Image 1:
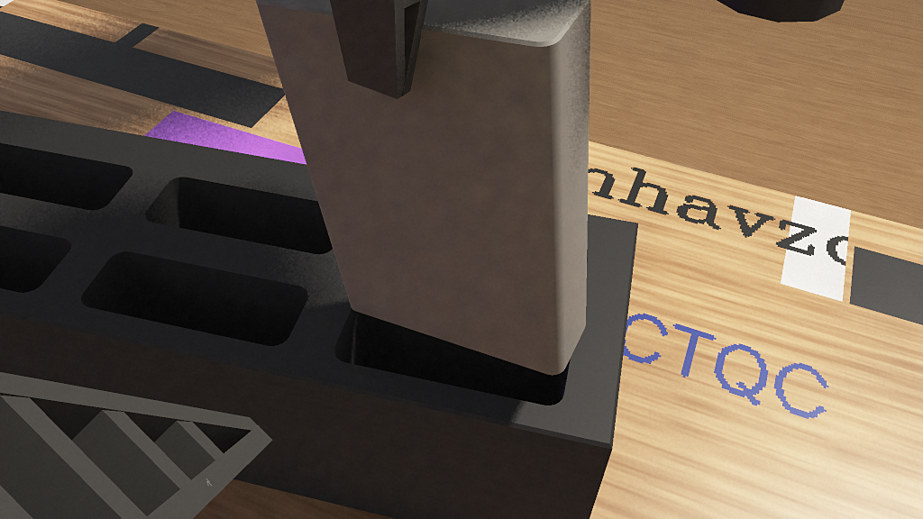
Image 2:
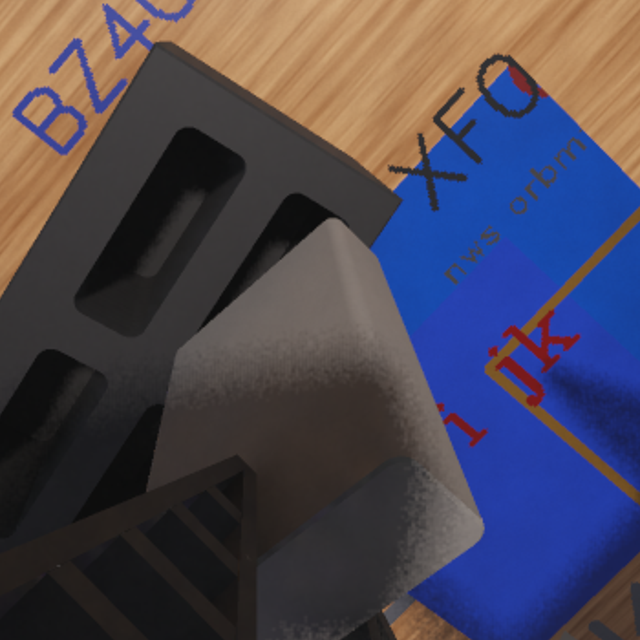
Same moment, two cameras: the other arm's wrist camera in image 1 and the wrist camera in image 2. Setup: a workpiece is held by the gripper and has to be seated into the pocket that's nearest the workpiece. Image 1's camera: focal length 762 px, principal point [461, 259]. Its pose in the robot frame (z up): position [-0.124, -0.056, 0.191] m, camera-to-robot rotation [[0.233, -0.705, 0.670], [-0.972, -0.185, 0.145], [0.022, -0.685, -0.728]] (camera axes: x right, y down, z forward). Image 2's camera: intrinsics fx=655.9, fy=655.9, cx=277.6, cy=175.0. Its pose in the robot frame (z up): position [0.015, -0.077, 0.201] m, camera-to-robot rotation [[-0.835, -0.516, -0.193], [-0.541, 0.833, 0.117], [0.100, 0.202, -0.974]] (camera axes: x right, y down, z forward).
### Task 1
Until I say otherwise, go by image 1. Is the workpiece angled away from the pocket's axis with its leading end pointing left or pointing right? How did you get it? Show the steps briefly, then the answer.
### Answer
Leading end at [464, 314]
50 mm back along its center line: [432, 108]
If it were straight, that would be at [472, 113]
The difference has a component of 40.1 px left
At about 6.34 px/mm, that's 40.1 / 6.34 = 6.3 mm
Its rear end leans asin(6.3 / 50) = 7° that way, so its leading end points right
Answer: right

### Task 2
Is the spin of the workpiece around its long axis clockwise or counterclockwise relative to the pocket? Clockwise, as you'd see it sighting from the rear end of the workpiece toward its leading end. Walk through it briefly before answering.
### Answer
Across its leading end, its midline runs from [367, 284] to [573, 348]
Matched to the pocket, that would run from [356, 302] to [579, 327]
So it's rolled about 13° clockwise
Answer: clockwise

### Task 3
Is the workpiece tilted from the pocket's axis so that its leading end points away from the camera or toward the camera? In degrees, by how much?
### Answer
2° toward

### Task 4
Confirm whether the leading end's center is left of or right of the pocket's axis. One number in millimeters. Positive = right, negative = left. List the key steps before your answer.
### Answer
Leading end at [464, 314], pocket at [453, 349]
Gap along the axis ≈ 12.7 mm
Pushed straight in, it lands at [462, 351]
Its miss has a component of 9.9 px right
Scale that way ≈ 4.61 px/mm
Offset = 9.9 / 4.61 = 2.1 mm
Answer: 2.1
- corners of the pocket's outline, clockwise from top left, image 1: [356, 297], [573, 341], [561, 408], [329, 359]
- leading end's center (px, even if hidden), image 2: [274, 309]
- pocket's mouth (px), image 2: [265, 295]
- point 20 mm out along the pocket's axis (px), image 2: [272, 333]
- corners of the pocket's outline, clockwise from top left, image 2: [291, 187], [355, 226], [240, 398], [175, 363]
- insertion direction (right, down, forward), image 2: [-0.10, -0.20, 0.97]
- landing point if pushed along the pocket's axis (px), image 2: [269, 288]
